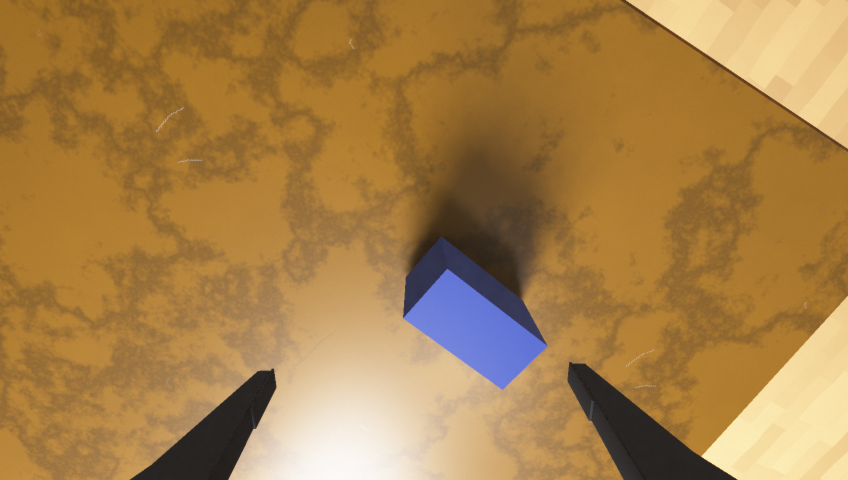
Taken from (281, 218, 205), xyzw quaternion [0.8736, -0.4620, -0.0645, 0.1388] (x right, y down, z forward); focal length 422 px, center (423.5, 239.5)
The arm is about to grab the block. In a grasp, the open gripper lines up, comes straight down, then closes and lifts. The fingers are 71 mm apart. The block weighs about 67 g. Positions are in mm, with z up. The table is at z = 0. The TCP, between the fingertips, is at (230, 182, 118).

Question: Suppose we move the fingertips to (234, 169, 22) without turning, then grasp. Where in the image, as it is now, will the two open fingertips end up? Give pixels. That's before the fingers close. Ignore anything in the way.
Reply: (370, 258) and (523, 255)

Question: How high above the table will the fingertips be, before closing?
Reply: 22 mm

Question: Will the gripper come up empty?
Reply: Yes.
